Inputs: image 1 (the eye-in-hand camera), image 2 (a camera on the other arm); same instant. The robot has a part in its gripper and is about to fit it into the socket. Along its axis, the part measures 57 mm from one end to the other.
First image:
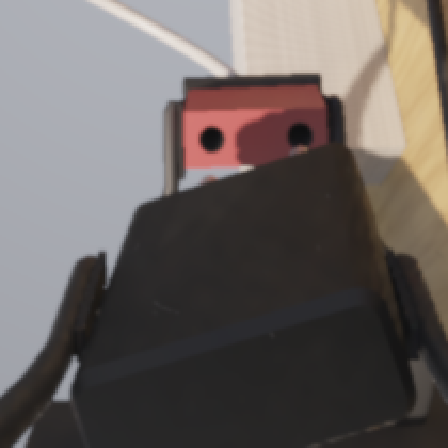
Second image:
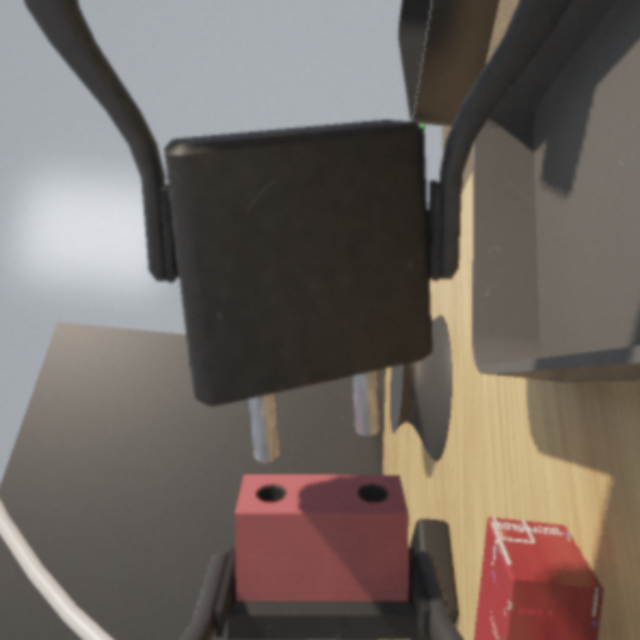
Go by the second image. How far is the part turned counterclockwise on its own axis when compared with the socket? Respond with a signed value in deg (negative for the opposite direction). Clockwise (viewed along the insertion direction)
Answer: 16.9
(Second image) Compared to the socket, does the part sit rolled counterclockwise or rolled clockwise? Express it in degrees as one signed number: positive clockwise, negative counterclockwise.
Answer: -16.9
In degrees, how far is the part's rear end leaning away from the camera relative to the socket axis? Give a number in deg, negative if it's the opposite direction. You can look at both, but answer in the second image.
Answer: -5.3
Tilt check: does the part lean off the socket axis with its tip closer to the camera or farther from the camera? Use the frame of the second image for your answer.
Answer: Farther
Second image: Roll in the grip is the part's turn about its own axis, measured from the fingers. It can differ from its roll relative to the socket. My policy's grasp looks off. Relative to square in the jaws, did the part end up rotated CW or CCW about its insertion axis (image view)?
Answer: CCW
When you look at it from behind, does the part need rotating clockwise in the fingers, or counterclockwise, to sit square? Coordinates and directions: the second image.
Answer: clockwise
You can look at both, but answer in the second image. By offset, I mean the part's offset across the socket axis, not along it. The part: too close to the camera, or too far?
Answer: Too close
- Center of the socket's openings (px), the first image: (256, 137)
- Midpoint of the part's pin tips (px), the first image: (255, 170)
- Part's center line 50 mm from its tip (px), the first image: (242, 362)
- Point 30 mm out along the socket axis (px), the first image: (262, 199)
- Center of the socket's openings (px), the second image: (322, 493)
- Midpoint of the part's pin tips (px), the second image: (318, 443)
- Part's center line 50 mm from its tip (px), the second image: (297, 170)
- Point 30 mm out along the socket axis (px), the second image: (322, 336)
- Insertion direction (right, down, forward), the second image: [0.00, 1.00, 0.08]
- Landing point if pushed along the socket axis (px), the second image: (318, 501)
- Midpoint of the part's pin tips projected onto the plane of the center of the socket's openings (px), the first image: (253, 150)
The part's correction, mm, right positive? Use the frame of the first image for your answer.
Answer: 0.8 mm
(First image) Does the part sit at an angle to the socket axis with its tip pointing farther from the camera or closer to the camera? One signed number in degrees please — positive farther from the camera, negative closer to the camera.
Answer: -5.0
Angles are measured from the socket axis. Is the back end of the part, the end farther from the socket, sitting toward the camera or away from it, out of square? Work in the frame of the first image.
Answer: Away from it
